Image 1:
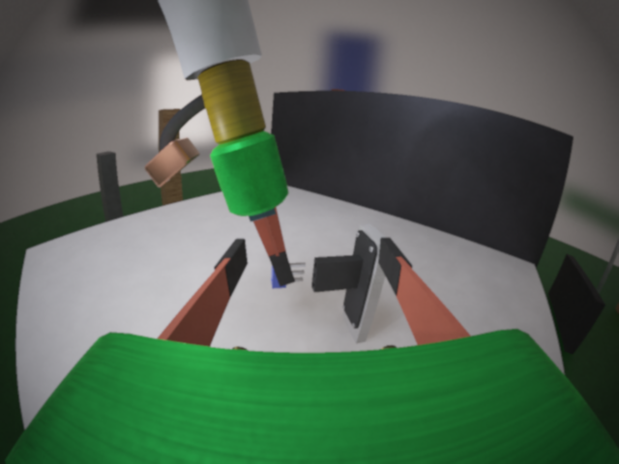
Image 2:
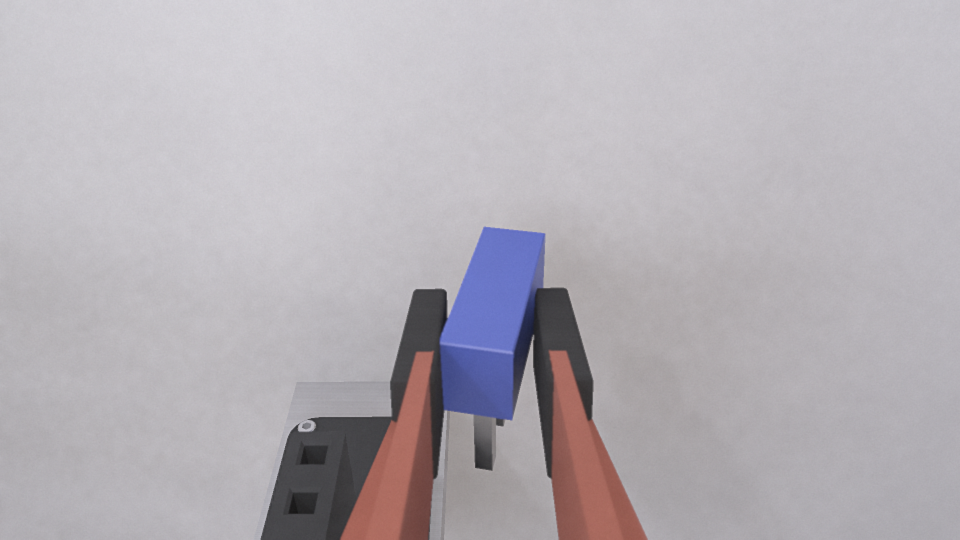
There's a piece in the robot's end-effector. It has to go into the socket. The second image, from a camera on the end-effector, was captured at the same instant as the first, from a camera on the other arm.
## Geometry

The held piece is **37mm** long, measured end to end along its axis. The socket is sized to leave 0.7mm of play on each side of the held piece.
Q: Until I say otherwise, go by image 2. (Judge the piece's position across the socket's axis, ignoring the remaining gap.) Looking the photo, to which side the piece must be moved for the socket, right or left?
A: Left

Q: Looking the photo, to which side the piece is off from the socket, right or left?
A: Right

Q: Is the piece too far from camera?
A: Yes

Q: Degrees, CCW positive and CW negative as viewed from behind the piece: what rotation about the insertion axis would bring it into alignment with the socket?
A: 12°

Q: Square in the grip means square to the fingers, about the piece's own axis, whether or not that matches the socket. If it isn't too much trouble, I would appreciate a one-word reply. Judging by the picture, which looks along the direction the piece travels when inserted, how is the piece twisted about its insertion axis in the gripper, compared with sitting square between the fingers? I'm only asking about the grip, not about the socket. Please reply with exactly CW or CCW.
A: CW
